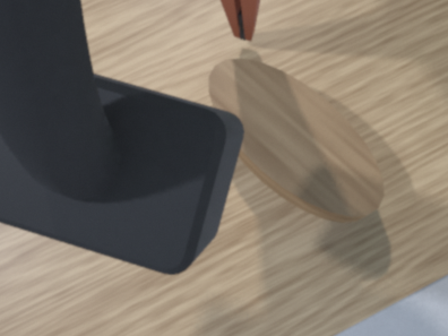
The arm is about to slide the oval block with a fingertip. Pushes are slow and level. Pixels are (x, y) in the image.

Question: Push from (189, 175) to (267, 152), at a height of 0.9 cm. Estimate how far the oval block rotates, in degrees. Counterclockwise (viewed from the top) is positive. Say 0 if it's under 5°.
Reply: 0
